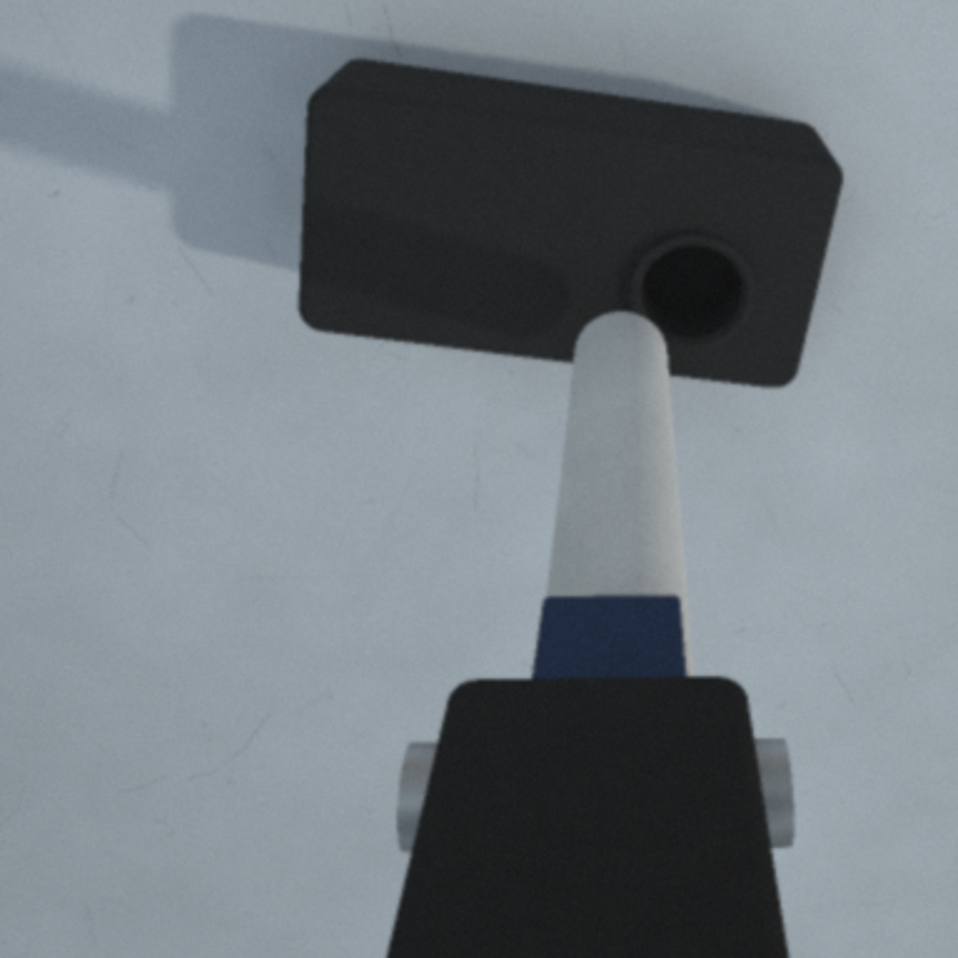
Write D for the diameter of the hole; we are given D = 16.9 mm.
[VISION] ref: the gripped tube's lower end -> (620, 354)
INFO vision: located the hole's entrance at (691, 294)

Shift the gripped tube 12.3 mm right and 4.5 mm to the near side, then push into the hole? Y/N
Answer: No. Swing the gripped tube's tail end 4° to the far side, pivoting on its tip. Then make that move, and push it straight in.
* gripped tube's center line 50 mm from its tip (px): (618, 537)
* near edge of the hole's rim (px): (688, 247)
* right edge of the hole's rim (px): (742, 290)
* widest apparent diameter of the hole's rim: 102 px
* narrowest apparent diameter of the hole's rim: 92 px
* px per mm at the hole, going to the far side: 5.5
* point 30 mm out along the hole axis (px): (707, 385)
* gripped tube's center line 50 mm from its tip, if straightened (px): (625, 563)
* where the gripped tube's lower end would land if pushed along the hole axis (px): (620, 326)
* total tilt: 4°
